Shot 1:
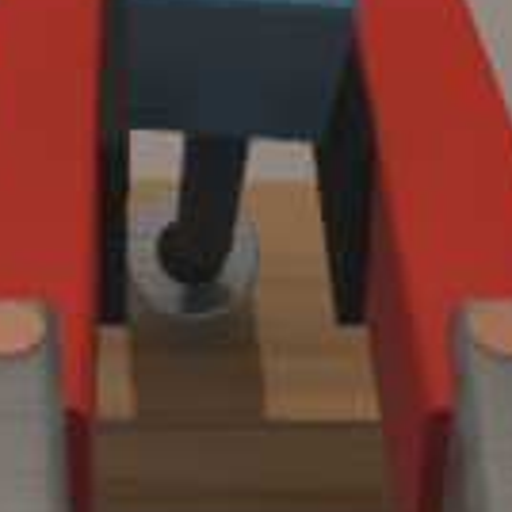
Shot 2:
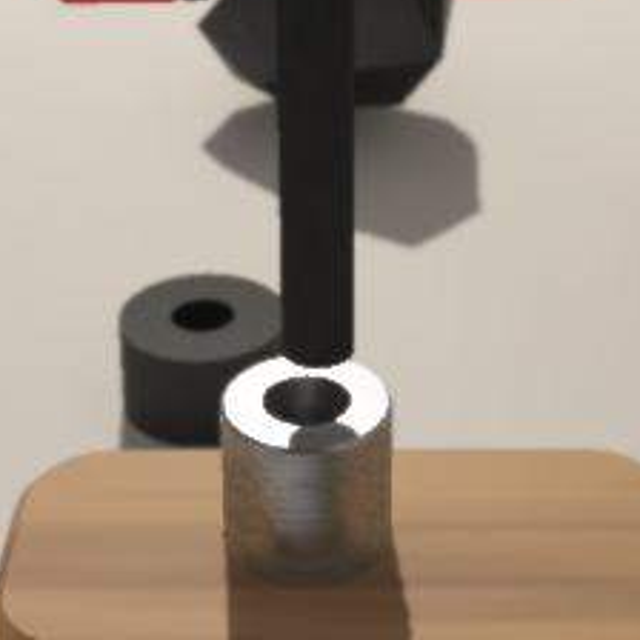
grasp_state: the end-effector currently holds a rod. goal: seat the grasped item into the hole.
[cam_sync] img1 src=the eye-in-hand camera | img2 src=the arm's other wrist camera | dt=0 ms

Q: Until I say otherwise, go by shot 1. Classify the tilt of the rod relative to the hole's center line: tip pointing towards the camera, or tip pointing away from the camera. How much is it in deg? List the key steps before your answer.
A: Tip at (203, 240)
50 mm back along its center line: (231, 35)
If it were straight, that would be at (231, 35)
The difference has a component of 0.0 px away from the camera
At about 11.56 px/mm, that's 0.0 / 11.56 = 0.0 mm
Its top leans asin(0.0 / 50) = 0° that way
So: 0°
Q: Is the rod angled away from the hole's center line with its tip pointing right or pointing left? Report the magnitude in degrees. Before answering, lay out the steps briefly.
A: Tip at (203, 240)
50 mm back along its center line: (231, 35)
If it were straight, that would be at (231, 35)
The difference has a component of 0.0 px left
At about 12.67 px/mm, that's 0.0 / 12.67 = 0.0 mm
Its top leans asin(0.0 / 50) = 0° that way
So: 0°
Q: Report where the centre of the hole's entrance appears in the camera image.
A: (191, 250)
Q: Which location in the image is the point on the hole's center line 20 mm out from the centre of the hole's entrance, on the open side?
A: (199, 183)
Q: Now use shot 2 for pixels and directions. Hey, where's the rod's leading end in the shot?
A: (318, 349)
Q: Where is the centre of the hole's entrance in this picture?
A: (306, 400)
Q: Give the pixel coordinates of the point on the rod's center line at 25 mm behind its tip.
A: (315, 64)
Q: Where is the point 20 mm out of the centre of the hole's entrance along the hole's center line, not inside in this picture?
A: (303, 180)
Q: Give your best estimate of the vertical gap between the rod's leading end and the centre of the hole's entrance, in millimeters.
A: 5.2 mm
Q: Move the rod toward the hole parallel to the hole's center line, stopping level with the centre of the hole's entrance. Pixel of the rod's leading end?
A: (318, 404)
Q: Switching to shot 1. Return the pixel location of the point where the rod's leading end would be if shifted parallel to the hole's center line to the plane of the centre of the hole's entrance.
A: (201, 256)
